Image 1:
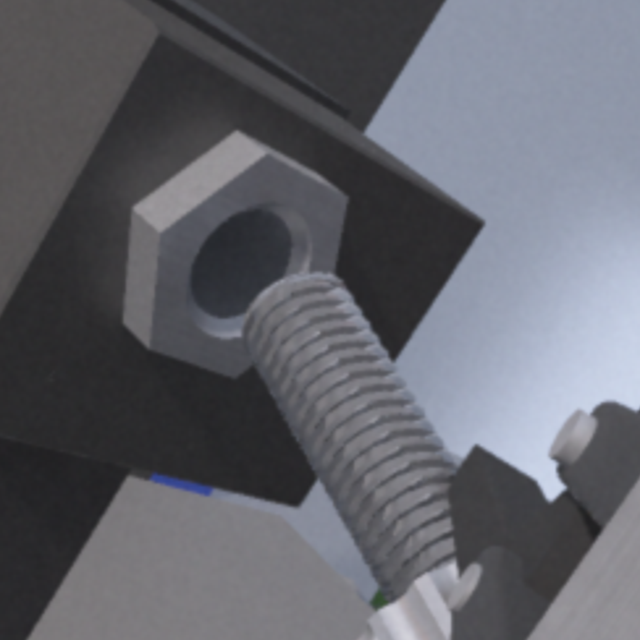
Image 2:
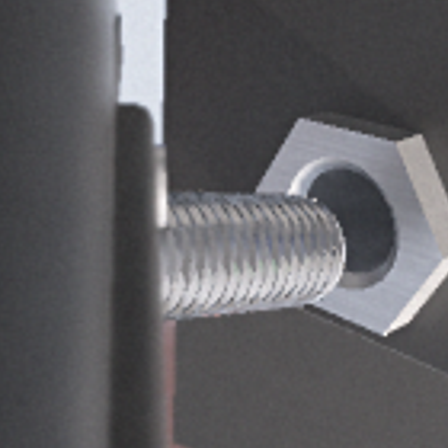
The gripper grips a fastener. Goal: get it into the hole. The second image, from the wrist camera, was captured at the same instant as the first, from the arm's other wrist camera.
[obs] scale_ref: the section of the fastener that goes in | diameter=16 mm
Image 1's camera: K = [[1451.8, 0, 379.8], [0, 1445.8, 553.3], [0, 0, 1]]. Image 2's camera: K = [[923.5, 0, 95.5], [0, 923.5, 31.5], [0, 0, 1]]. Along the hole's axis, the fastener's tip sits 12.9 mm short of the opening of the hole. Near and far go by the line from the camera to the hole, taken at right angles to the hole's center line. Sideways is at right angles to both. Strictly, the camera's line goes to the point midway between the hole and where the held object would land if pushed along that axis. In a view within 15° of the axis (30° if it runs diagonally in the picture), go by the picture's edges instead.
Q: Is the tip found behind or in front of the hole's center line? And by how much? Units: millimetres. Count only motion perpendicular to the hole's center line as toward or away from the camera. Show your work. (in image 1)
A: Image 1: tip at x=293, y=314, hole at x=250, y=272
Image 2: tip at x=300, y=248, hole at x=340, y=223
Let g be the gap along the axis, d the offset away from image 1's camera, and s the offset downward in image 1
s ≈ 0.5 mm
In image 1 it looks 7.8 mm out along the axis: 0.73 g + 0.68 d = 7.8
In image 2 it looks 1.3 mm across the axis (down is positive): -0.71 d - 0.7 s = 1.3
Solving: g = 12.8 mm, d = -2.3 mm
Final answer: in front, 2.3 mm
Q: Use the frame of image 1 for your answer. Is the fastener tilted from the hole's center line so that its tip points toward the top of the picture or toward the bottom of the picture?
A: up
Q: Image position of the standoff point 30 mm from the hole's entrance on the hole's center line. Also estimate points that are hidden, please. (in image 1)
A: x=383, y=386
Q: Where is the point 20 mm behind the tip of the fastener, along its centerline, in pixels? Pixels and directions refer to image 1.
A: x=357, y=422
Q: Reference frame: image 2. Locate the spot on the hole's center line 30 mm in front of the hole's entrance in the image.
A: x=208, y=274
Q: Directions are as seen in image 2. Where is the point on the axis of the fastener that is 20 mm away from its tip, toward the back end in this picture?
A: x=215, y=252
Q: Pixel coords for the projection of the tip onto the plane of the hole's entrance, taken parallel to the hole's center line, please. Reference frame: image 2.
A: x=352, y=228
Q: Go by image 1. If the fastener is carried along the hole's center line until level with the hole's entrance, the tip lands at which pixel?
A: x=238, y=266
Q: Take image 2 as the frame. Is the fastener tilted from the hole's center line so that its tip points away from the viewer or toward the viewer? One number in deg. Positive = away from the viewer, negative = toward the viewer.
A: 10
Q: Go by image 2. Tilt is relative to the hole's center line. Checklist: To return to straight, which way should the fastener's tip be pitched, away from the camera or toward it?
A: The tip should be pitched 10° toward the camera.
